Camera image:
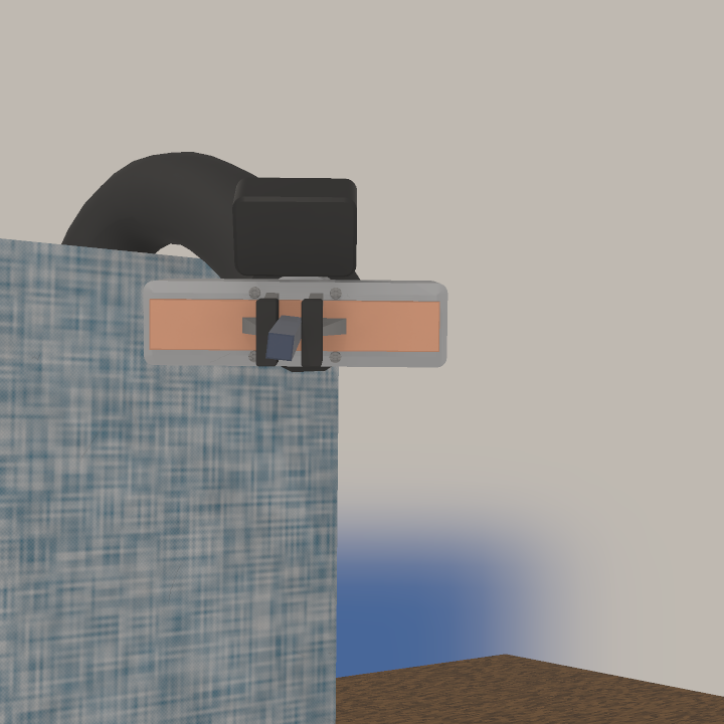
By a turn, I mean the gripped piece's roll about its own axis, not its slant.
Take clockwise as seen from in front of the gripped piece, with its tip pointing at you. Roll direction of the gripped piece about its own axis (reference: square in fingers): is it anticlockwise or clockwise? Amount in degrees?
Clockwise, 6°
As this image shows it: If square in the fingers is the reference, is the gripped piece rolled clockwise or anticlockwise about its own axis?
Clockwise
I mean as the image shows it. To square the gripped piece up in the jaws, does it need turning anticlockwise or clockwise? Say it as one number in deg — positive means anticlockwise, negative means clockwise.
6
